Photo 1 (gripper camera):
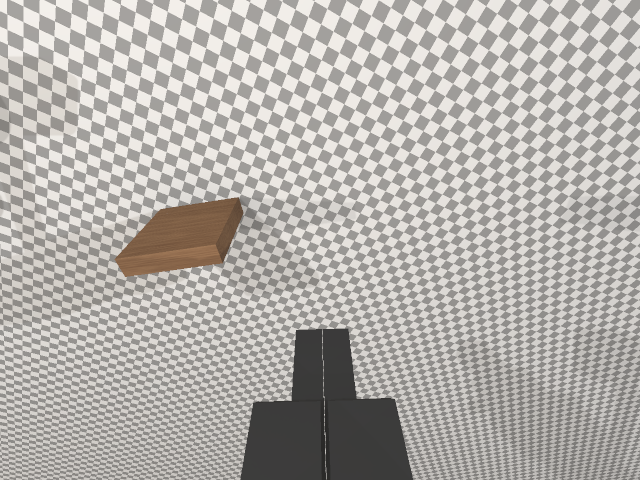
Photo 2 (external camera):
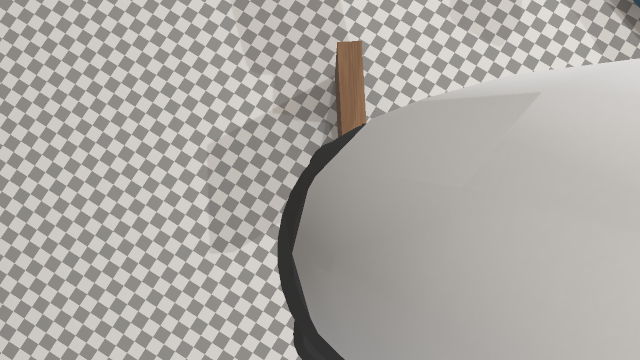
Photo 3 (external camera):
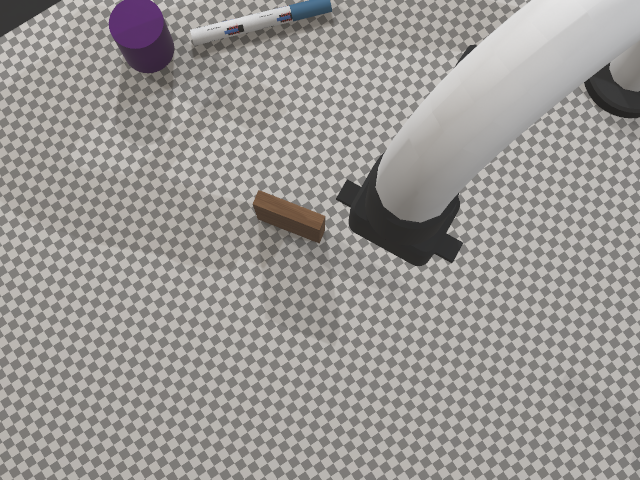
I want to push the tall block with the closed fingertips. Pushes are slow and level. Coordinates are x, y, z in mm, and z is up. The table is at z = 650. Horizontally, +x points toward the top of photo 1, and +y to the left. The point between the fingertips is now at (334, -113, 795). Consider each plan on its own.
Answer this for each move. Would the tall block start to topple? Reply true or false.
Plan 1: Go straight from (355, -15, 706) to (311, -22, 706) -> true
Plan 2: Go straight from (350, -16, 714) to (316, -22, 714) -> true
